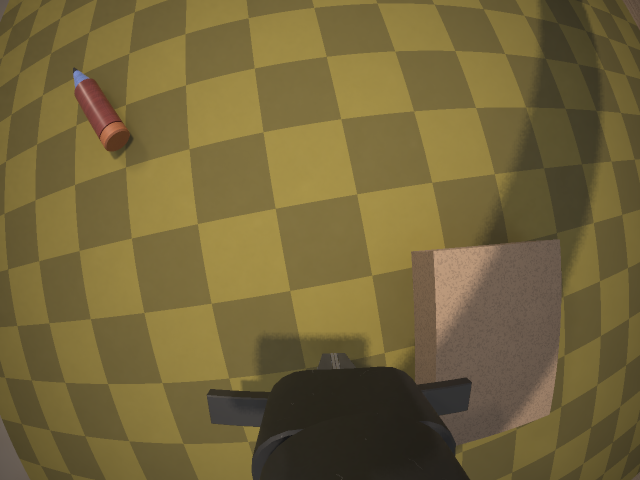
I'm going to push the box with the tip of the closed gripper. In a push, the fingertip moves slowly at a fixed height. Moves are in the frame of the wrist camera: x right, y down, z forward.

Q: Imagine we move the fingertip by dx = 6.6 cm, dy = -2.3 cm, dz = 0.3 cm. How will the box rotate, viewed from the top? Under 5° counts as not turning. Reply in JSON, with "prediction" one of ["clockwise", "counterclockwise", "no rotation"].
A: {"prediction": "clockwise"}

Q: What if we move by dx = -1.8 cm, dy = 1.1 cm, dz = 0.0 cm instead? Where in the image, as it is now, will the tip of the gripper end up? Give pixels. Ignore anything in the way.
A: (298, 375)

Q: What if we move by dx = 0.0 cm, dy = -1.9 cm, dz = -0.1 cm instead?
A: (334, 323)
